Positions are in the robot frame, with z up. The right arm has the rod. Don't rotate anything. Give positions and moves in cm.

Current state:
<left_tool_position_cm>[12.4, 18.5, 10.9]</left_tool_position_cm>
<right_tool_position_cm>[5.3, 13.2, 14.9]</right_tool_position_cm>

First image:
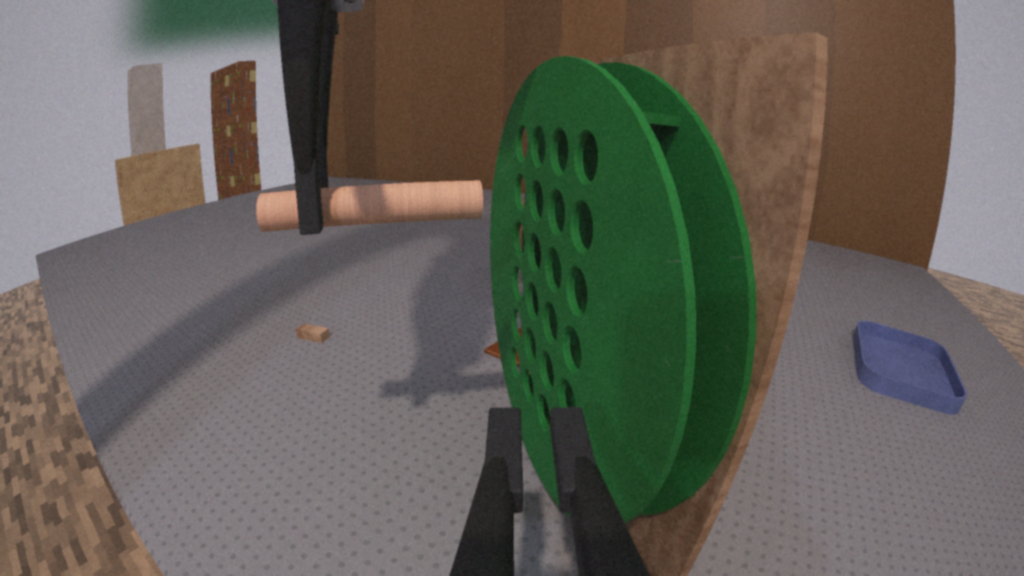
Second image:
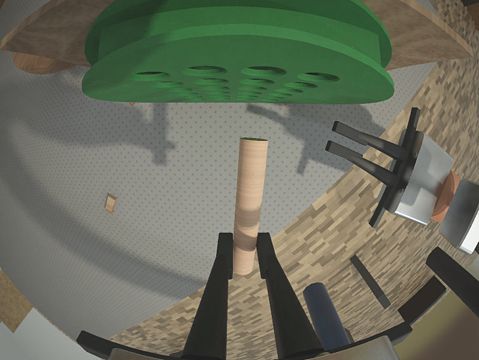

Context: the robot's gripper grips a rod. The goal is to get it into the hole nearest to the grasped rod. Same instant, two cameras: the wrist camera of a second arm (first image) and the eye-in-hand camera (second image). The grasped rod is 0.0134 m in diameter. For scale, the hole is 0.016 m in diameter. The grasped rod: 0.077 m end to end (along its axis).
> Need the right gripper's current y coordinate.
13.2 cm
